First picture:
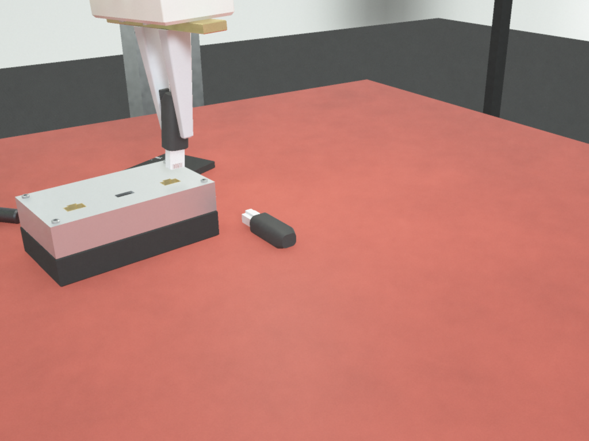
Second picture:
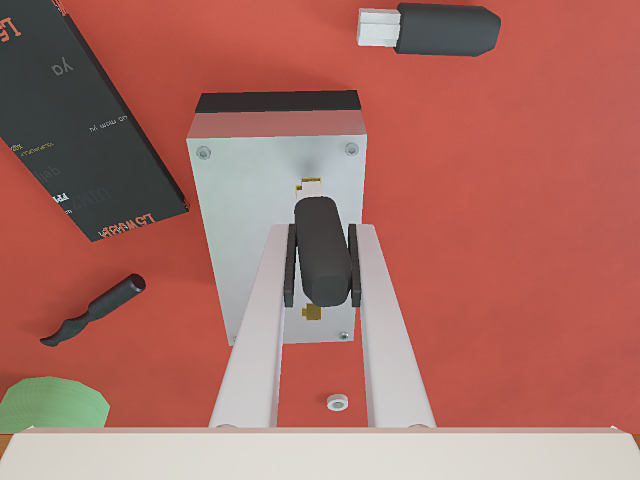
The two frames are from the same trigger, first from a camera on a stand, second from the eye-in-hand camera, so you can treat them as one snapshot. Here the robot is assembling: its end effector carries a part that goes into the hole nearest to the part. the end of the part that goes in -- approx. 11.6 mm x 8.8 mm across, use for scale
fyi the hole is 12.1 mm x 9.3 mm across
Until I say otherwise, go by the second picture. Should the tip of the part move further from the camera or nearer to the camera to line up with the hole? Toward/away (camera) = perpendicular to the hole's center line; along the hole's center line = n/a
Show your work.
The second picture: tip at (311, 194), hole at (311, 191)
The first picture: tip at (175, 167), hole at (170, 181)
Let g be the gap along the axis, d the offset away from the second picture's camera, and s the offset to the right in the second picture
s ≈ -0.1 mm
In the second picture it looks 1.2 mm out along the axis: 0.55 g + 0.84 d = 1.2
In the first picture it looks 10.1 mm out along the axis: 0.94 g - 0.17 d - 0.3 s = 10.1
Solving: g = 9.8 mm, d = -5.0 mm
Answer: further

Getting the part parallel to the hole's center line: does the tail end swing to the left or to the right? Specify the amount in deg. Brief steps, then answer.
Tip at (311, 194)
50 mm back along its center line: (328, 283)
If it were straight, that would be at (316, 290)
The difference has a component of 12.4 px to the right
At about 3.46 px/mm, that's 12.4 / 3.46 = 3.6 mm
Its tail end leans asin(3.6 / 50) = 4° that way, so its tip points to the left
Answer: 4° left

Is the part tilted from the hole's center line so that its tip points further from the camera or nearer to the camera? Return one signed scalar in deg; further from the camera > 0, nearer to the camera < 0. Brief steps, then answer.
If it were straight, the part would be seen about 34° from end-on
It's seen about 31° from end-on
Its tail end leans 34 - 31 = 3° nearer to the camera, so its tip points further from the camera
Answer: 3

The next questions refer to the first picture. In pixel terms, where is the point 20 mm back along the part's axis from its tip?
(174, 140)

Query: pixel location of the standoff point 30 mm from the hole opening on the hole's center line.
(166, 141)

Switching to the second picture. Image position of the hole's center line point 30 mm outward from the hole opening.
(313, 239)

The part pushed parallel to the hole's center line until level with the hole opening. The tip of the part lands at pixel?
(310, 180)

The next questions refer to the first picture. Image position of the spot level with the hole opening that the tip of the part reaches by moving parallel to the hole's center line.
(176, 180)
